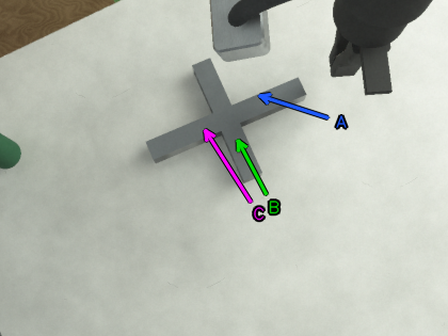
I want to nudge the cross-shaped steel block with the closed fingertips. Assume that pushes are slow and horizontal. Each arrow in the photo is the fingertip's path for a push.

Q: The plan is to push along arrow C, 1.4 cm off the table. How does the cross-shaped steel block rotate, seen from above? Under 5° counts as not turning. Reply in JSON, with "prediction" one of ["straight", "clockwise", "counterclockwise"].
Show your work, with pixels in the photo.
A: The push goes from [250, 201] to [205, 130].
In the photo, it goes mostly up.
The center of mass is at [226, 120].
The push's line passes left of the center of mass.
Pushing up, left of the center of mass, turns it clockwise.
Answer: {"prediction": "clockwise"}
